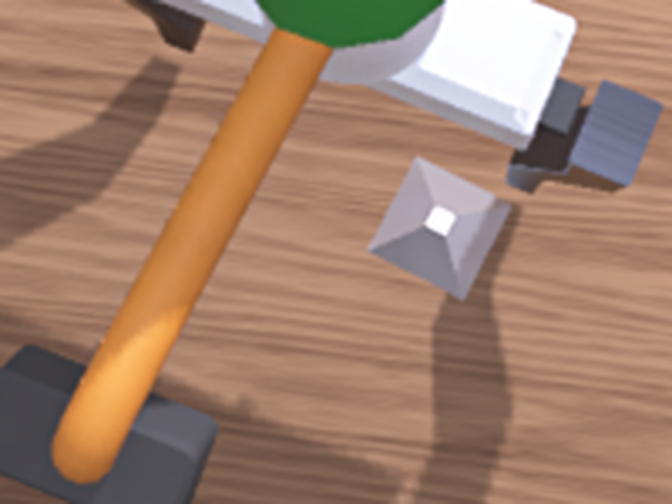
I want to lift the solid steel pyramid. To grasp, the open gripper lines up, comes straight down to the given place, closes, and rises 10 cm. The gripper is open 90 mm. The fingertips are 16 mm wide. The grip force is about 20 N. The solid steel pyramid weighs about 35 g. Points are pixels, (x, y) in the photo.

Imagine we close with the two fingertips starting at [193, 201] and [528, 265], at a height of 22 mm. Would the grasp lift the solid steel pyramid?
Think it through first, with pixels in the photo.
Way in: clear.
Between the pads: nothing. They close 9 mm short of it.
Answer: No
